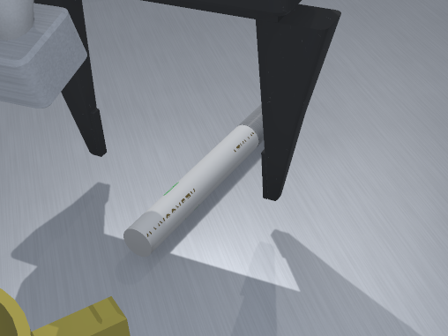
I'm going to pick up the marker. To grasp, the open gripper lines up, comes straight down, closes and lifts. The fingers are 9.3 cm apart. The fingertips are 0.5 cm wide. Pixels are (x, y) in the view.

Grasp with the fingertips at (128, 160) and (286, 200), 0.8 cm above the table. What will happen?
It's held firmly, and lifts cleanly.
